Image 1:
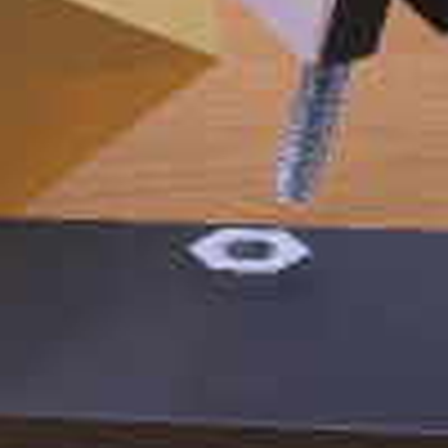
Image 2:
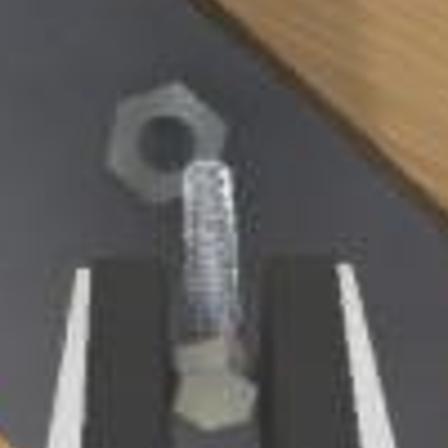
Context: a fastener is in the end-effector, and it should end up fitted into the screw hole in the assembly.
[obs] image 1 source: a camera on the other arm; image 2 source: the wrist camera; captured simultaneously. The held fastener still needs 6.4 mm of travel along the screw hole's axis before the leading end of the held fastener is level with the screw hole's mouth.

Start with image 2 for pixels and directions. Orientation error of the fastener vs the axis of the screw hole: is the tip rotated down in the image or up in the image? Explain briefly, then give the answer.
Tip at [208, 177]
30 mm back along its center line: [215, 379]
If it were straight, that would be at [221, 271]
The difference has a component of 116.1 px down in the image
At about 10.77 px/mm, that's 116.1 / 10.77 = 10.8 mm
Its tail end leans asin(10.8 / 30) = 21° that way, so its tip points up in the image
=> Up
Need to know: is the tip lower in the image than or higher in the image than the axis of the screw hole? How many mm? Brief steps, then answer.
Tip at [208, 177], screw hole at [166, 144]
Gap along the axis ≈ 6.4 mm
Pushed straight in, it lands at [206, 161]
Its miss has a component of 17.0 px down in the image
Scale that way ≈ 9.18 px/mm
Offset = 17.0 / 9.18 = 1.9 mm
=> 1.9 mm lower
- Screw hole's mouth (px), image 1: [249, 249]
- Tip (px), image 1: [290, 191]
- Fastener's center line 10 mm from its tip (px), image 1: [312, 118]
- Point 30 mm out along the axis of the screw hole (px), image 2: [170, 228]
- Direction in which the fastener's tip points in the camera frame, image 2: [-0.02, -0.69, 0.72]
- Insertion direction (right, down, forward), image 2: [-0.03, -0.39, 0.92]
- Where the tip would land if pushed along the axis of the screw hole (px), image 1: [290, 245]
